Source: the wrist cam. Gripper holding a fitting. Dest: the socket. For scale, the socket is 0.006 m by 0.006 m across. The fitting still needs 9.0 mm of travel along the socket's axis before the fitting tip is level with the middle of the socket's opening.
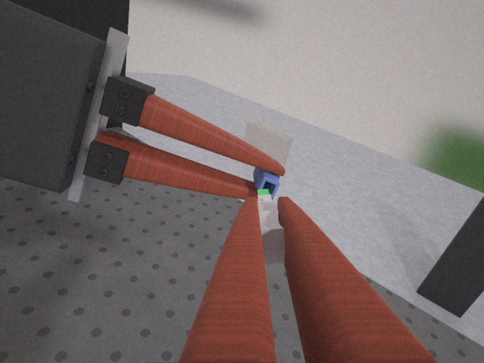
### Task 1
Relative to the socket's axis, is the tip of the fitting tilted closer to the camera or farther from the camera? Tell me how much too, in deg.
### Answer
0 degrees
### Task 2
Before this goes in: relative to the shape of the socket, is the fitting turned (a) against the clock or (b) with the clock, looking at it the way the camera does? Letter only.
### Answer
a
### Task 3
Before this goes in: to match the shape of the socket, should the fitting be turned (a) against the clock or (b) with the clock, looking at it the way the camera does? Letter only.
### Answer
b
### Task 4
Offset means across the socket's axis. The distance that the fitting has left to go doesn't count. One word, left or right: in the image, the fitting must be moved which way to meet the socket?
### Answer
right
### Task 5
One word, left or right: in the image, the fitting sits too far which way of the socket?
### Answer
left
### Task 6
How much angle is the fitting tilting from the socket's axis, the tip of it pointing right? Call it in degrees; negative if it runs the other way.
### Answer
0
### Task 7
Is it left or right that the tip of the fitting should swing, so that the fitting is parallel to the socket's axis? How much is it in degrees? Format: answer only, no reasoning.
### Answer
0 degrees
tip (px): [263, 194]
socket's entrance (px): [268, 188]
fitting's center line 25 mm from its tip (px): [266, 214]
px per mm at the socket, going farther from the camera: 1.8
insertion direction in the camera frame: [0.01, -0.28, 0.96]
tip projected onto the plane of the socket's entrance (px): [262, 188]
